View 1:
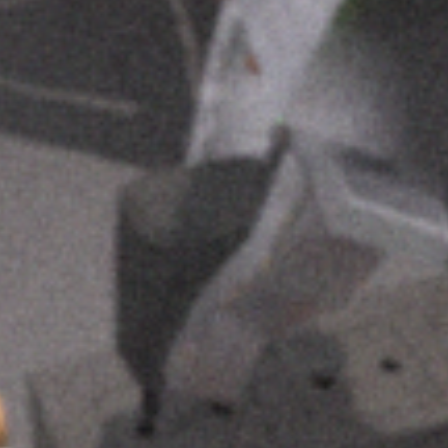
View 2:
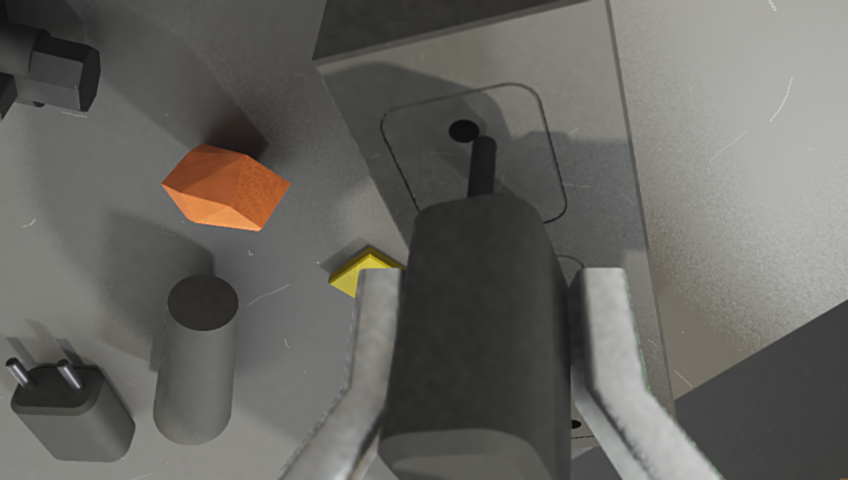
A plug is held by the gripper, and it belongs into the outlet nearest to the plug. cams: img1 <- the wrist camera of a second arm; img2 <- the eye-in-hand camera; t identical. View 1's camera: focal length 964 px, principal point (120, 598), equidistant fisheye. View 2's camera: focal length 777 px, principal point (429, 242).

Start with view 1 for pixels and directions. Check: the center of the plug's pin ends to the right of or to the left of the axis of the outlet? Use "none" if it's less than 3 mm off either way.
none
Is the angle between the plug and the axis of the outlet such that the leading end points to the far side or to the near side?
Far side
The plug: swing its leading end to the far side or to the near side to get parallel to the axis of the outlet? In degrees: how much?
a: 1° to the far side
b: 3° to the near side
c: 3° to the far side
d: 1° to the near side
b
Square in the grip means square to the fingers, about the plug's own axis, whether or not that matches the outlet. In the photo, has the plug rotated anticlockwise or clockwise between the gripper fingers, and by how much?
It has rotated 21° anticlockwise between the fingers.
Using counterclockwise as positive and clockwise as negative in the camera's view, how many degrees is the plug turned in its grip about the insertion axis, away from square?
+21°
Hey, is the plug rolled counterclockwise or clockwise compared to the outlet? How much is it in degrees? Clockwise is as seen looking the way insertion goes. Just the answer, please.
Counterclockwise, 3°
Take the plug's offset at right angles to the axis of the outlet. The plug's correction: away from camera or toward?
Toward the camera.
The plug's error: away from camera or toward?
Away from the camera.
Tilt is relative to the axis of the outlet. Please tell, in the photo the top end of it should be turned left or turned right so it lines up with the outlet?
left
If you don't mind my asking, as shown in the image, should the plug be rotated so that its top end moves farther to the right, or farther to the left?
Its top end should move 2° farther to the left.
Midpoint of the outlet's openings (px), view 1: (183, 419)
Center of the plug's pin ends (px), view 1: (187, 401)
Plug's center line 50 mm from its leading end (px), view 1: (205, 235)
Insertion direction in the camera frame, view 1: [0.01, 0.52, 0.85]
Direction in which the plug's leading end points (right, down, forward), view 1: [-0.02, 0.47, 0.88]
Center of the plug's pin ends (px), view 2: (500, 179)
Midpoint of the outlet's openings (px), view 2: (477, 168)
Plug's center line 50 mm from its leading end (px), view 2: (483, 425)
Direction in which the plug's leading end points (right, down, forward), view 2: [0.11, -0.77, 0.63]
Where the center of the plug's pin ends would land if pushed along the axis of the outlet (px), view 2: (500, 173)
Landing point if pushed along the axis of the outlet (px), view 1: (186, 405)
